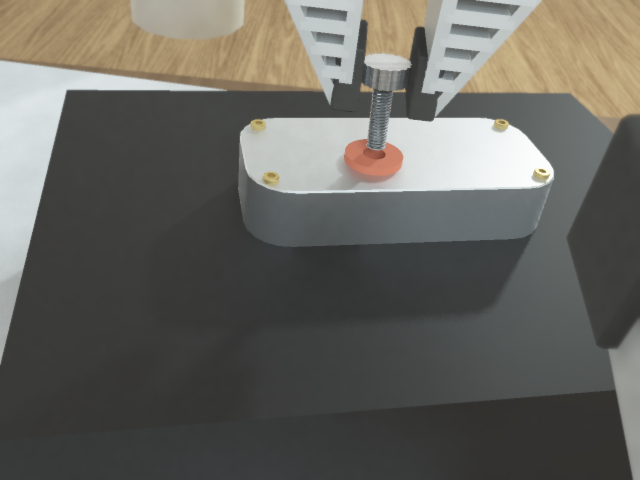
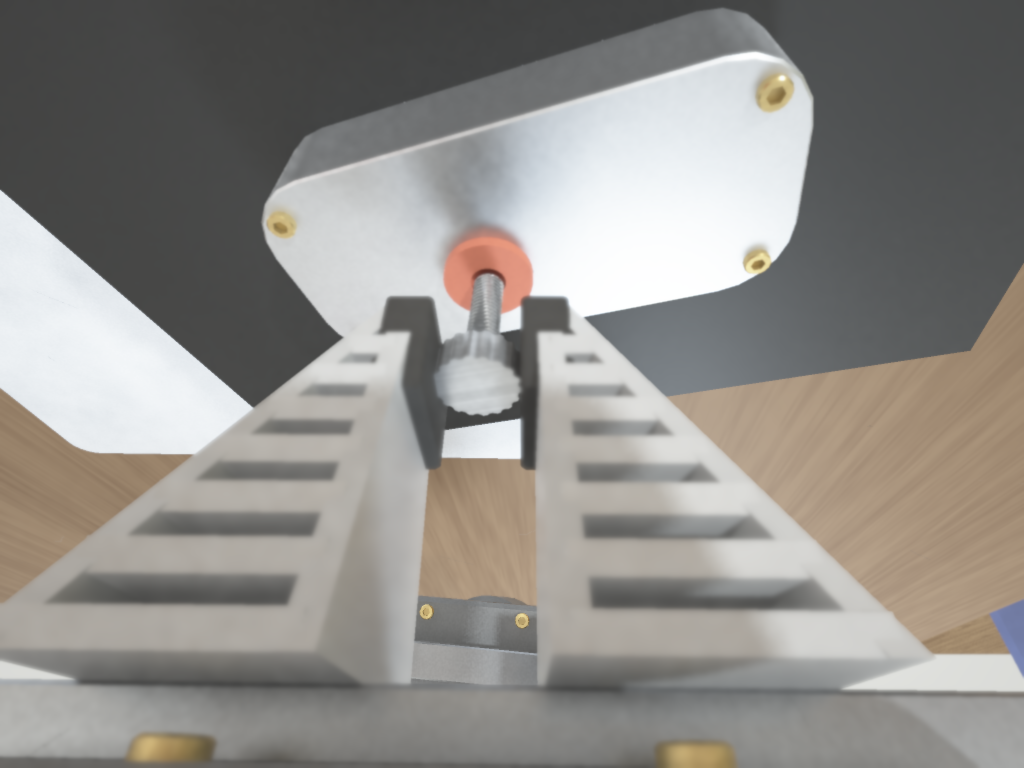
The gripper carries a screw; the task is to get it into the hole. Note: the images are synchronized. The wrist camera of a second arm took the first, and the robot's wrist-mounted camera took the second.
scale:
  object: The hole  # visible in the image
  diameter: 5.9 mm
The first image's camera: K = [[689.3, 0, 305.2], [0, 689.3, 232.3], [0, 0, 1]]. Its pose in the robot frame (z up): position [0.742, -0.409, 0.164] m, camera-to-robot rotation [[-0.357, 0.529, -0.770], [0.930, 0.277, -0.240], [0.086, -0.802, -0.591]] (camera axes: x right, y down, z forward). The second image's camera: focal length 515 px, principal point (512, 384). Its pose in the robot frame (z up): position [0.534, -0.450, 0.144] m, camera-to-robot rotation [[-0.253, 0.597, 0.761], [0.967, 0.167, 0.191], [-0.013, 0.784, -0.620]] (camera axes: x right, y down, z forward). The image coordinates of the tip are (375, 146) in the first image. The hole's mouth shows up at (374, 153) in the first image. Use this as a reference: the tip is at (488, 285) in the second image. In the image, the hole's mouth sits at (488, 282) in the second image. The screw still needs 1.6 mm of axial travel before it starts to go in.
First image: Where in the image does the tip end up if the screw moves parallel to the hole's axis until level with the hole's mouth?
(374, 152)
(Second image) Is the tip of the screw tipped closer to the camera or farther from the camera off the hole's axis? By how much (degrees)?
farther, 3°
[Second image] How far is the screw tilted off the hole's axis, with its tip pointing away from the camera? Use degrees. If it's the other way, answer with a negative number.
3
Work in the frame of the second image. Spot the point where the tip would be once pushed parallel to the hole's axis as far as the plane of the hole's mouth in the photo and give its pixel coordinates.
(489, 279)
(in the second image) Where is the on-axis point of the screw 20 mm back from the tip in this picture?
(478, 376)
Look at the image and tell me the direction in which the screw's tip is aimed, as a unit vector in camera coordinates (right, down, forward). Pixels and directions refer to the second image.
[0.04, -0.75, 0.66]
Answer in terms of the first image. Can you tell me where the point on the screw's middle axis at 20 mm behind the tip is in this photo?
(385, 70)
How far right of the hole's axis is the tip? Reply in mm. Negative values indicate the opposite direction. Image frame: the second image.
0.1
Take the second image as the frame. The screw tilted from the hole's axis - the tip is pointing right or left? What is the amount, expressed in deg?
right, 2°
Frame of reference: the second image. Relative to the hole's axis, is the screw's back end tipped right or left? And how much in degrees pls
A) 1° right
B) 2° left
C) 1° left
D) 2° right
B
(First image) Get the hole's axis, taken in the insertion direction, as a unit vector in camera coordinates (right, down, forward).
[-0.09, 0.80, 0.59]
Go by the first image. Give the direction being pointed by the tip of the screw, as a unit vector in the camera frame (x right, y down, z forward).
[-0.06, 0.84, 0.54]
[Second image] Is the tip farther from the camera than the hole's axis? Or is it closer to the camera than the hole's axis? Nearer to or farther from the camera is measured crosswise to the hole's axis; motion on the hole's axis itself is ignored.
closer
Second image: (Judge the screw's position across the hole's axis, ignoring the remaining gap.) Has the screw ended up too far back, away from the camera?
No
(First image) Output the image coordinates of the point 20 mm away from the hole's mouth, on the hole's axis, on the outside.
(386, 80)
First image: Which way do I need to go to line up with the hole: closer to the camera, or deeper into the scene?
Closer to the camera.
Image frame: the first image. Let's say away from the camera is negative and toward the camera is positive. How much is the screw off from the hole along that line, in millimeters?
-0.7 mm
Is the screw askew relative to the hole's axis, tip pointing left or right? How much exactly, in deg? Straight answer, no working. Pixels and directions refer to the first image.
right, 2°
